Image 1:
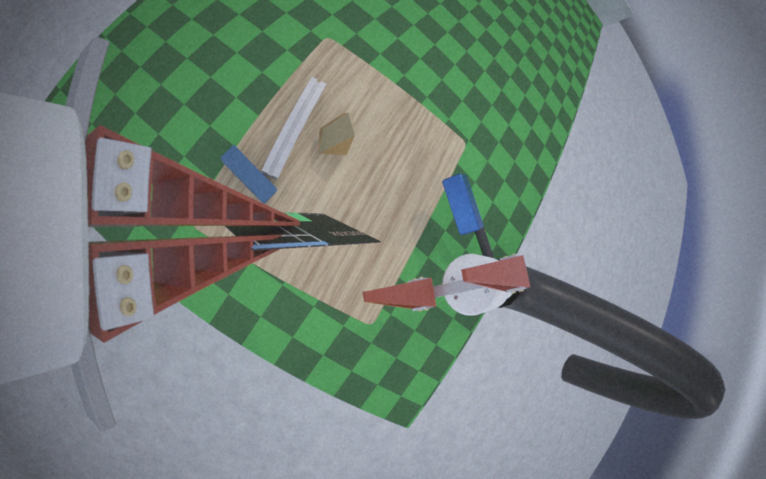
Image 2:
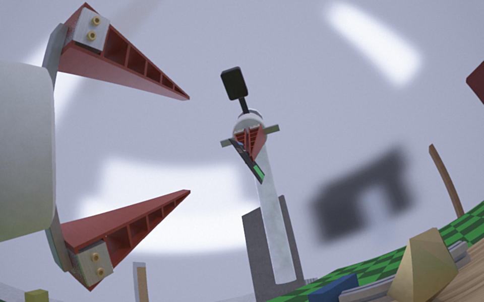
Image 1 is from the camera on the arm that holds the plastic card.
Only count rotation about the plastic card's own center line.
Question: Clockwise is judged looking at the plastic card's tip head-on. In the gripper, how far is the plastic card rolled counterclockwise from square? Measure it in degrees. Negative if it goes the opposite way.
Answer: 20
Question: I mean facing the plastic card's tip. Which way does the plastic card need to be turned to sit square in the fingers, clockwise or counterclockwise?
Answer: clockwise
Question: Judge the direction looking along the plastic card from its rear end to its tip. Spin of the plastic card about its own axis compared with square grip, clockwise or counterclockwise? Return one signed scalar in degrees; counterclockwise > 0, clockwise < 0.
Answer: -20
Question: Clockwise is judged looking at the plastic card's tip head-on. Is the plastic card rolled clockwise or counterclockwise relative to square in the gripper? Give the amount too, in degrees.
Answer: counterclockwise, 20°
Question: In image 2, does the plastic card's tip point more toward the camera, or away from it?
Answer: toward
